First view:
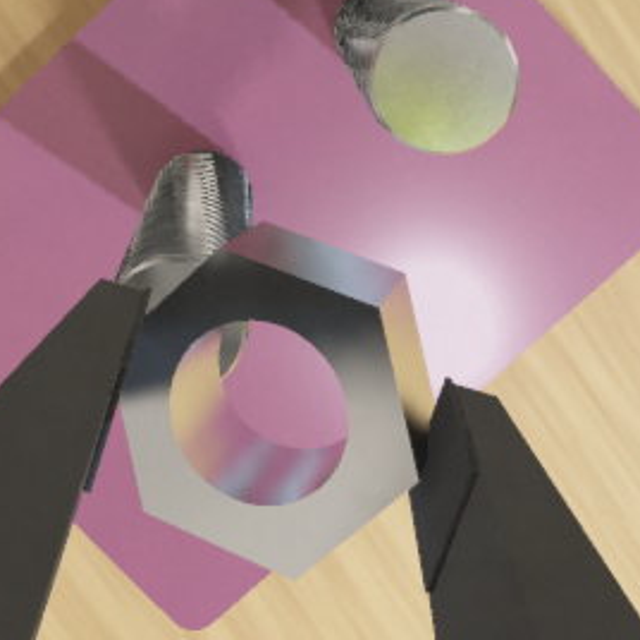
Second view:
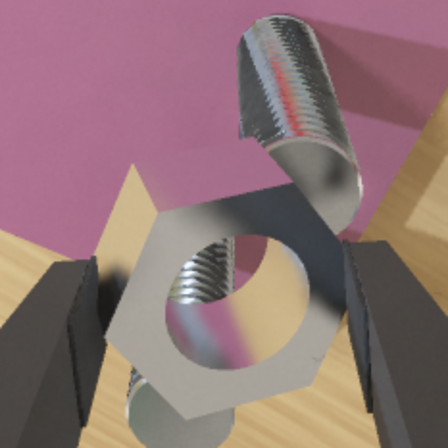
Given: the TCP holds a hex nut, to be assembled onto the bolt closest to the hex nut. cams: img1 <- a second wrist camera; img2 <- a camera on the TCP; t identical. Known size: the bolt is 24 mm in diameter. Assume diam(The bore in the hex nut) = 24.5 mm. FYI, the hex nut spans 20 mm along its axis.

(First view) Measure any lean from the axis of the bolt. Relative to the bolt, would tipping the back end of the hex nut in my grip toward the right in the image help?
Yes
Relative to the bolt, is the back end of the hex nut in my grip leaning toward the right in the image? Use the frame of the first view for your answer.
No
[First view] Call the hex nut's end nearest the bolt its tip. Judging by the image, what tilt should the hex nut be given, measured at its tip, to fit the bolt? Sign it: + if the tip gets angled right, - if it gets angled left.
-17°
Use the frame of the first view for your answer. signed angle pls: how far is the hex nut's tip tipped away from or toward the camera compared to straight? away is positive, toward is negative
+3°
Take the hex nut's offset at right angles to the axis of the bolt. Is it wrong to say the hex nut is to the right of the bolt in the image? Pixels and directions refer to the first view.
No
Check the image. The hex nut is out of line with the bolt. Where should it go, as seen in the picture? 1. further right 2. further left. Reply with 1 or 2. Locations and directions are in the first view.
2
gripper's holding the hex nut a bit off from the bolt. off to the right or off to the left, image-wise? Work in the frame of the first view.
to the right
